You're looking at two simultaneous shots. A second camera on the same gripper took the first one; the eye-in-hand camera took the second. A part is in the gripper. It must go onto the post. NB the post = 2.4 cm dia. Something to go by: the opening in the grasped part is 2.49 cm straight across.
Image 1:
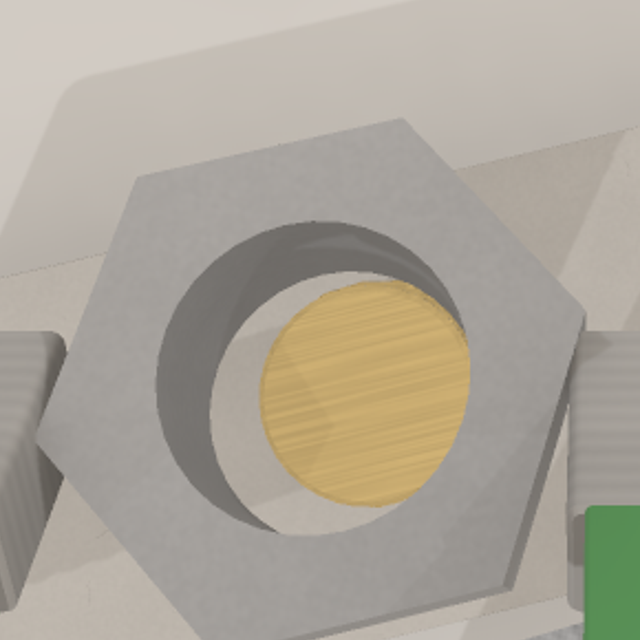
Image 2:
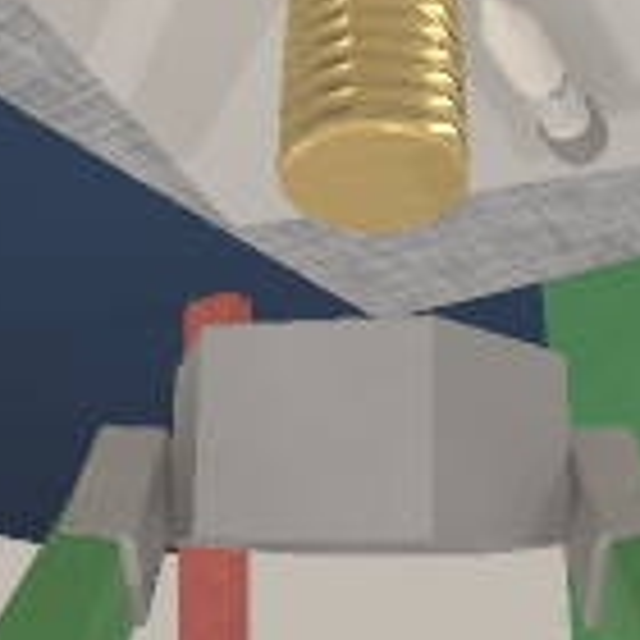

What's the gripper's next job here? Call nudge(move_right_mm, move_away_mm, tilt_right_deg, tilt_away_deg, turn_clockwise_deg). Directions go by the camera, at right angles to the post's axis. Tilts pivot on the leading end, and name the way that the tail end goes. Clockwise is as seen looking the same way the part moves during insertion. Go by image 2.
nudge(1.3, -0.8, 1, -12, 0)
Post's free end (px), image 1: x=367, y=395
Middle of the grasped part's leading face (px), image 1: x=347, y=406
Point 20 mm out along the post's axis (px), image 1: x=338, y=412
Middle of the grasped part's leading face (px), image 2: x=362, y=363
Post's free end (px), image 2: x=373, y=185
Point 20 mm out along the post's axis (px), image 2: x=374, y=335
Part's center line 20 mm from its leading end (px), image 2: x=360, y=545
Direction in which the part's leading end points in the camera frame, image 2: [0.01, -0.92, 0.38]
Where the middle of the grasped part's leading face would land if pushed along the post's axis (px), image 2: x=363, y=188
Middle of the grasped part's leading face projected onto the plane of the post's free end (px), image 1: x=380, y=387
